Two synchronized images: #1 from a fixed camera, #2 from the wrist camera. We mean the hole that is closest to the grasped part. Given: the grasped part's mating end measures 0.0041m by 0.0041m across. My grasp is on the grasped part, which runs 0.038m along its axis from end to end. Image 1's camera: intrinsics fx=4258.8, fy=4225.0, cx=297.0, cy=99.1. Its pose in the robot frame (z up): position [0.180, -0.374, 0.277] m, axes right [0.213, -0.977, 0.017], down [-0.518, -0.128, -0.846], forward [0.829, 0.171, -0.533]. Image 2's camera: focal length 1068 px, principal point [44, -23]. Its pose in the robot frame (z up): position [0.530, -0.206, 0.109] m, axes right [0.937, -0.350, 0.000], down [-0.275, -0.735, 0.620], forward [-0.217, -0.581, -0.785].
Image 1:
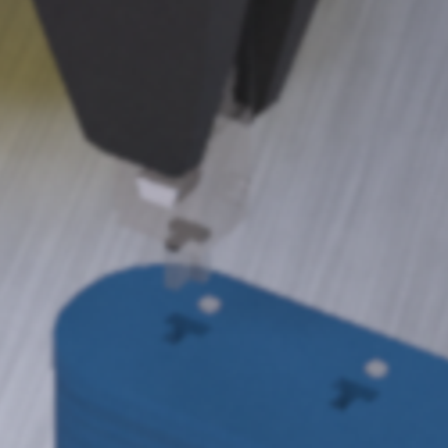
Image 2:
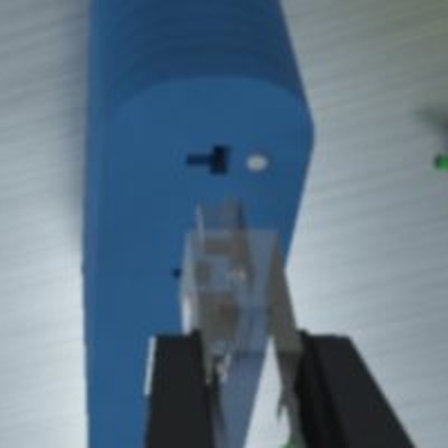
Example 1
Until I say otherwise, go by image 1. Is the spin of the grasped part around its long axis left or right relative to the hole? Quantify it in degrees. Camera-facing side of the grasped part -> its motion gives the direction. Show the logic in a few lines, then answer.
Across its tip, its midline runs from [165, 272] to [199, 285]
Matched to the hole, that would run from [165, 272] to [199, 285]
So it's rolled about 0°
Answer: 0°

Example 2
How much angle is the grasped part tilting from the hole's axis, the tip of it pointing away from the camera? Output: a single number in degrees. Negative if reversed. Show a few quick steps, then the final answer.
If it were straight, the grasped part would be seen about 55° from end-on
It's seen about 55° from end-on
Its back end leans 55 - 55 = 0°
Answer: 0
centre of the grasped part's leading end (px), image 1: [182, 279]
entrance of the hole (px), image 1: [180, 330]
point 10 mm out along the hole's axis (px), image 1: [181, 248]
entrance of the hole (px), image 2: [208, 160]
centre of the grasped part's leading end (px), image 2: [217, 205]
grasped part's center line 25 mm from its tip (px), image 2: [255, 441]
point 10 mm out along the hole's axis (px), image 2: [220, 236]
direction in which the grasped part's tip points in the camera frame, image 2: [0.00, -0.62, 0.78]
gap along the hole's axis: 6.2 mm
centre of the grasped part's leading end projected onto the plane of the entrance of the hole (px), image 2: [210, 160]
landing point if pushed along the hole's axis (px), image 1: [182, 329]
